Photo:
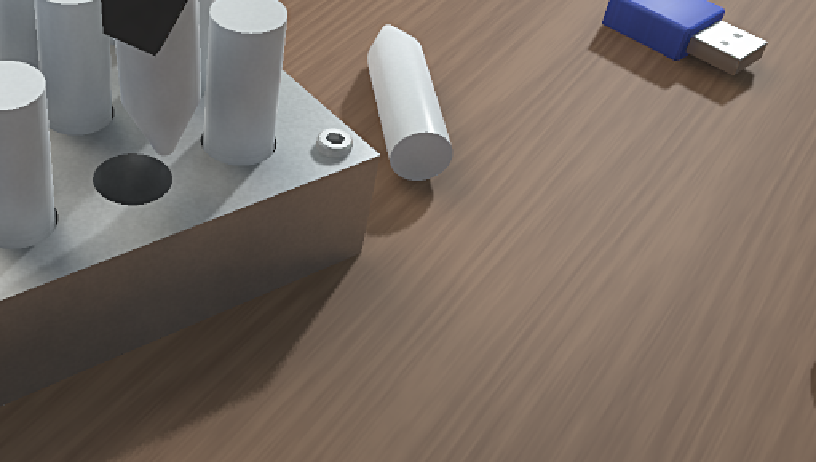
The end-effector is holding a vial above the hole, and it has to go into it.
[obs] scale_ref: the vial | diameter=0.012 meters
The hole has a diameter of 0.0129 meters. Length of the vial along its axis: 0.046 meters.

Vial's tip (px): (164,149)
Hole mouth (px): (132,178)
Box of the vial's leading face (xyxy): [155, 142, 174, 155]
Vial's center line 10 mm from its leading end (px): (161,99)
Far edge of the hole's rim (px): (133,153)
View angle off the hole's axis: 50 degrees
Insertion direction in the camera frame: [-0.02, 0.76, 0.65]
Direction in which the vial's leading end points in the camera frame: [0.05, 0.72, 0.69]
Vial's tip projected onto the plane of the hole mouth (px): (164,186)
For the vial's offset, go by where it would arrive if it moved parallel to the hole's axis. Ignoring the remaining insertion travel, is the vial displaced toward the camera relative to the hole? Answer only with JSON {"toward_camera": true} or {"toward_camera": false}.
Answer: {"toward_camera": true}
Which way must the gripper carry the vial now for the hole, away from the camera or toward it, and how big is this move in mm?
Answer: Away from the camera, 2 mm.
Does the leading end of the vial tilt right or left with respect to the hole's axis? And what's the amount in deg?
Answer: 4 degrees right
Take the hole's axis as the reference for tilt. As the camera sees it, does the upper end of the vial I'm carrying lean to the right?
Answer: No
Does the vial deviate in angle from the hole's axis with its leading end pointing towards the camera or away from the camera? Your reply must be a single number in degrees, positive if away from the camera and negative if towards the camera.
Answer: +3
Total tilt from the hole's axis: 5 degrees
